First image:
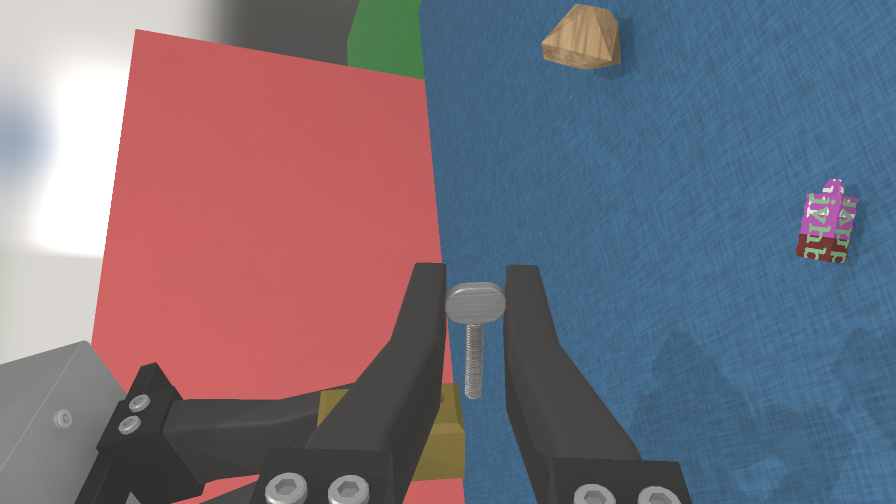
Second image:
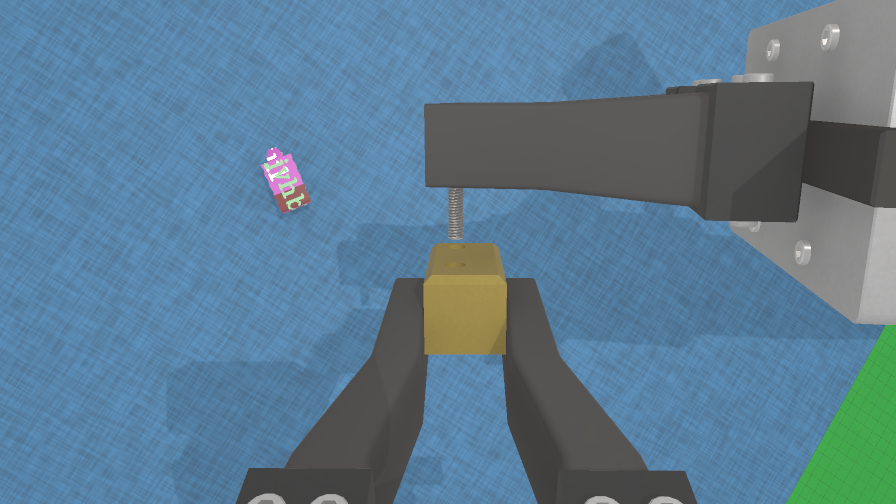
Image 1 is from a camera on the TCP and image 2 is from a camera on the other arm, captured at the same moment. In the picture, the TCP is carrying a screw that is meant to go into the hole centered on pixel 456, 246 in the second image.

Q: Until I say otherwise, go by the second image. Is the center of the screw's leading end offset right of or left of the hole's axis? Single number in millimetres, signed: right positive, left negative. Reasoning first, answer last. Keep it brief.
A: Tip at (455, 238), hole at (456, 246)
Gap along the axis ≈ 0.2 mm
Pushed straight in, it lands at (455, 238)
Its miss has a component of 0.2 px left
Scale that way ≈ 4.18 px/mm
Offset = 0.2 / 4.18 = 0.0 mm
=> 0.0

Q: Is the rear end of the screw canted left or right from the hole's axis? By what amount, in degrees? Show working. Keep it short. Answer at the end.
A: Tip at (455, 238)
10 mm back along its center line: (455, 197)
If it were straight, that would be at (455, 197)
The difference has a component of 0.0 px right
At about 4.13 px/mm, that's 0.0 / 4.13 = 0.0 mm
Its rear end leans asin(0.0 / 10) = 0° that way
=> 0°

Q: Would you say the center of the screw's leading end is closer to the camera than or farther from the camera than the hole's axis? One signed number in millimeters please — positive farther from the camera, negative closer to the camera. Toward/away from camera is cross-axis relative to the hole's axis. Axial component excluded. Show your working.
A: The second image: tip at (455, 238), hole at (456, 246)
The first image: tip at (473, 393), hole at (435, 396)
Let g be the gap along the axis, d the offset away from the second image's camera, and s the offset to the right in the second image
s ≈ -0.1 mm
In the second image it looks 2.0 mm out along the axis: 0.98 g + 0.22 d = 2.0
In the first image it looks 8.7 mm across the axis (right is positive): 1.0 d + 0.07 s = 8.7
Solving: g = 0.1 mm, d = 8.7 mm
=> 8.7
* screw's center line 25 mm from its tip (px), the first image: (475, 304)
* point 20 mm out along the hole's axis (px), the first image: (434, 327)
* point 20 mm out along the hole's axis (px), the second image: (455, 160)
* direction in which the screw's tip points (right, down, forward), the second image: [0.01, 0.97, 0.24]
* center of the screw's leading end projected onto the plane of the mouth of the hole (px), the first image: (473, 394)

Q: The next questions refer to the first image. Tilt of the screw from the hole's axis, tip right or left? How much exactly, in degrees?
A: 0°

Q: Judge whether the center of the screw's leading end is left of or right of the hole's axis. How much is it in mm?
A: right, 8.6 mm

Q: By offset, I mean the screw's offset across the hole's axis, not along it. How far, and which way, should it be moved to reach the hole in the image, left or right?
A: 8.6 mm left
